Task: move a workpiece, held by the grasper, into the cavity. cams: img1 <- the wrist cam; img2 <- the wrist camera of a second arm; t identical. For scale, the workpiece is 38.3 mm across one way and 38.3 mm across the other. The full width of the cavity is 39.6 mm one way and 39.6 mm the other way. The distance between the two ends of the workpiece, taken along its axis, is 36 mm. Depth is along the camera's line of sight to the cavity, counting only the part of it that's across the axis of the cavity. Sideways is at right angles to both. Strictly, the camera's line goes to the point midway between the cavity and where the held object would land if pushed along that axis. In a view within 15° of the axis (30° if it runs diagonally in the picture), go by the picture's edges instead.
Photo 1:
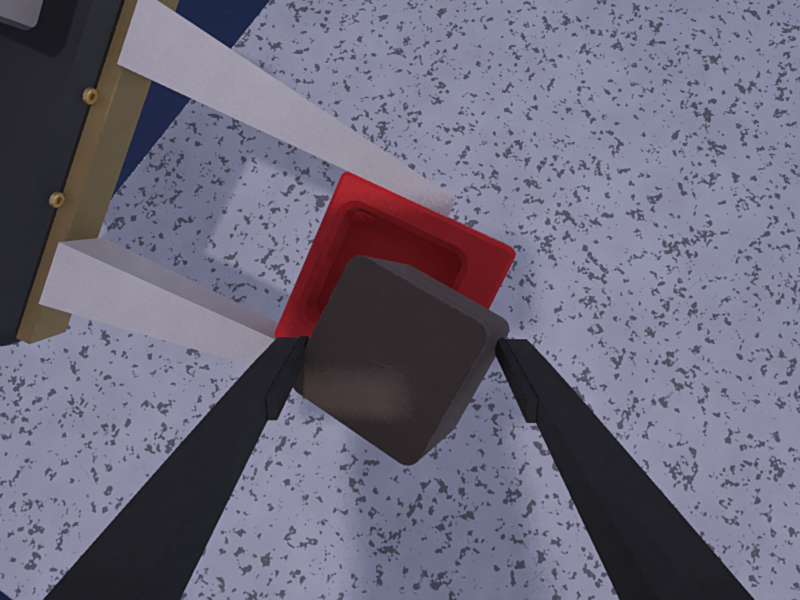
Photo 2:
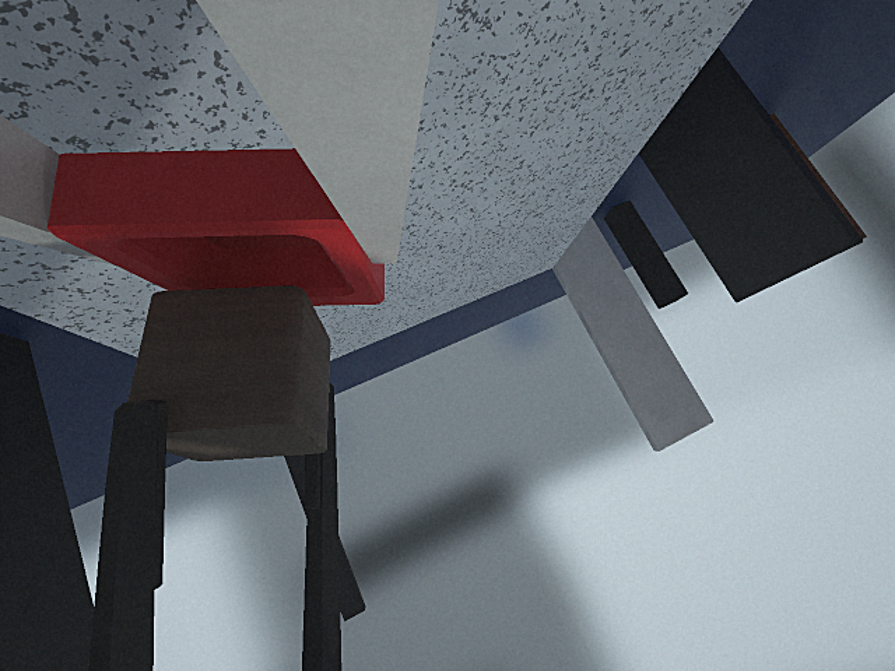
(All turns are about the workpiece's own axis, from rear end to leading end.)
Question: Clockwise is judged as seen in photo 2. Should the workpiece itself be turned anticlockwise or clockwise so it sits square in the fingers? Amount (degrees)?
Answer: 29° anticlockwise
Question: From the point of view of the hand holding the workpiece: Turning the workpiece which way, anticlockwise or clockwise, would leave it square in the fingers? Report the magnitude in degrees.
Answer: 29° anticlockwise
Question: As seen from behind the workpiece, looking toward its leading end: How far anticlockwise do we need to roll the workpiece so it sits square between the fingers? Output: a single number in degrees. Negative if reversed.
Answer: 29
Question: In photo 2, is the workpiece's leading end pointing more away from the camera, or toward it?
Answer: away
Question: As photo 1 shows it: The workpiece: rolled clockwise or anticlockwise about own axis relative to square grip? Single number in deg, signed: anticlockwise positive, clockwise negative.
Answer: -29
